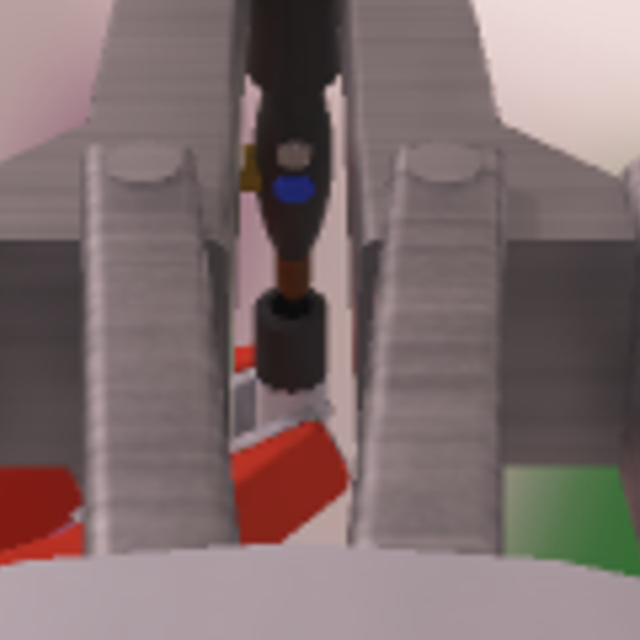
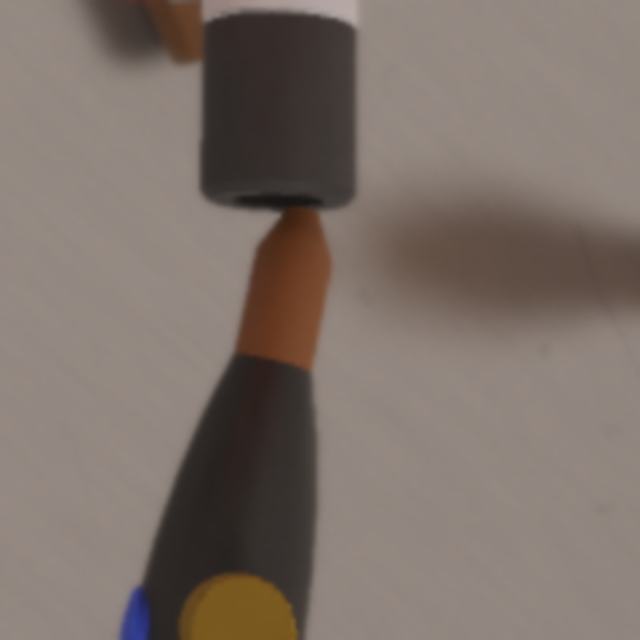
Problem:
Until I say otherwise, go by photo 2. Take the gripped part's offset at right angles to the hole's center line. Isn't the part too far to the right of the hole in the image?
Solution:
Yes

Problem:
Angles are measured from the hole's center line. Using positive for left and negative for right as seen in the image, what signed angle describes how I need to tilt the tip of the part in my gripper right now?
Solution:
11.0°

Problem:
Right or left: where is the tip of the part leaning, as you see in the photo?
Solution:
right

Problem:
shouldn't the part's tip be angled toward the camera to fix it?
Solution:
yes

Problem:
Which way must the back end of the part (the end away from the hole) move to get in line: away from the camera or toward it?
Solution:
Away from the camera

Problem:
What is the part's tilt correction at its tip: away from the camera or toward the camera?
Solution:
The tip needs 2.8° toward the camera.
